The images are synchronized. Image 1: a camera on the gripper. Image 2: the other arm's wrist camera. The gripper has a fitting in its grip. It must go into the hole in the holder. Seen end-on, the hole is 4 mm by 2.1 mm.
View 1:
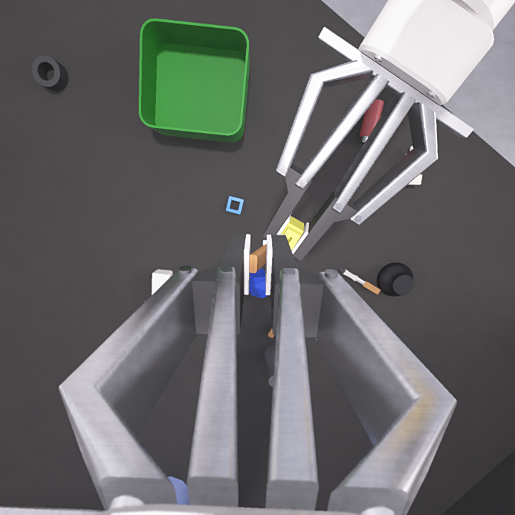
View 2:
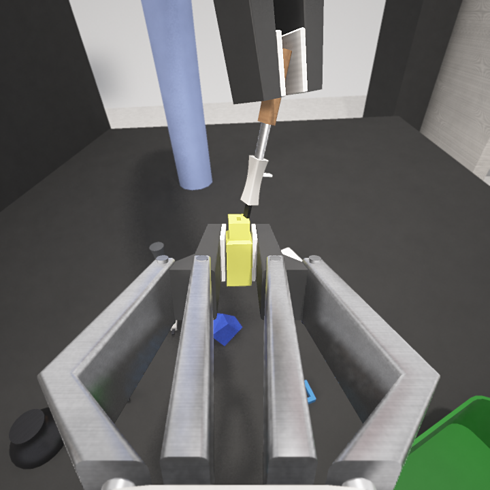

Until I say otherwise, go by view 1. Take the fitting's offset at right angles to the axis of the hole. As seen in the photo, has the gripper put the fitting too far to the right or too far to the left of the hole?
It has put it too far to the left.

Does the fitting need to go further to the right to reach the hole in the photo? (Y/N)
Y

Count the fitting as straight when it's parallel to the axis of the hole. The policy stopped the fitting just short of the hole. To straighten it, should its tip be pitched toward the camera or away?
Its tip should be pitched toward the camera.

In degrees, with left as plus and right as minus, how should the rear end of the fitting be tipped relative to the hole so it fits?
-10°

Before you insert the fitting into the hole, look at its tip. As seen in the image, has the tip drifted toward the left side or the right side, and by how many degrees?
The right side, 10 degrees

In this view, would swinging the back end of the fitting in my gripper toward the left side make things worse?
Yes
